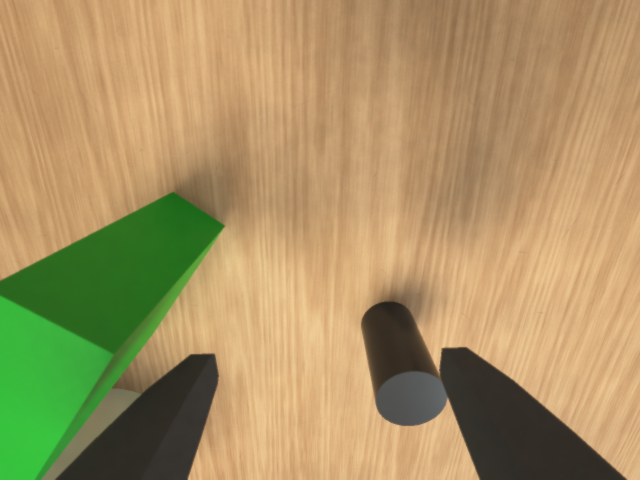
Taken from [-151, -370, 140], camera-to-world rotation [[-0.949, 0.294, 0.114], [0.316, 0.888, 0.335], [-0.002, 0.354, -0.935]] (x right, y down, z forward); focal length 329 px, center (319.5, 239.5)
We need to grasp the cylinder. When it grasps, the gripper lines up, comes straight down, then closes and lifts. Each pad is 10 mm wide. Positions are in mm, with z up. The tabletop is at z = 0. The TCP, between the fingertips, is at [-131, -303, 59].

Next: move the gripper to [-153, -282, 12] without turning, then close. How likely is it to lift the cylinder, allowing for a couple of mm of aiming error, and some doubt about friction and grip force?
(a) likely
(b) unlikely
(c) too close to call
c
